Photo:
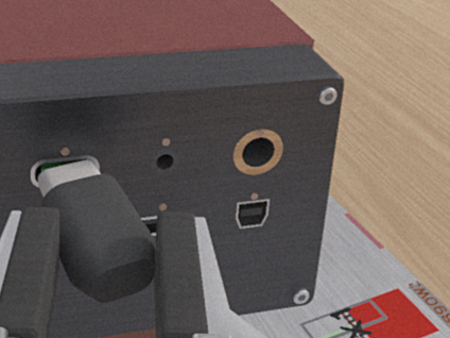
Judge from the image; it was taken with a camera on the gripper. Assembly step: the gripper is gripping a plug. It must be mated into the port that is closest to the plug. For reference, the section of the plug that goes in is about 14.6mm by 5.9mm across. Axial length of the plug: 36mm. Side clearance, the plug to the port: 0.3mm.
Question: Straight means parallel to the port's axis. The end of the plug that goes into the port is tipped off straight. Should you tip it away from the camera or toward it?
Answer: away

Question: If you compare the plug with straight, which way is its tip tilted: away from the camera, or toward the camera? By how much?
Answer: Toward the camera, 1.7 degrees

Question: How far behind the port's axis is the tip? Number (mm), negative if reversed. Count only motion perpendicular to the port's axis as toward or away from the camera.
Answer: -0.5

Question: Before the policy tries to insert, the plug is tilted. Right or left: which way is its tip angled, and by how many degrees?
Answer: Left, 12.8 degrees

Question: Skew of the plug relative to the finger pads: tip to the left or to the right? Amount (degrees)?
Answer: 24.6° left
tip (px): [66, 174]
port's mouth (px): [65, 171]
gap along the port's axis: 1.7 mm
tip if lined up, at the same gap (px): [65, 176]
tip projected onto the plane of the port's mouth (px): [65, 169]
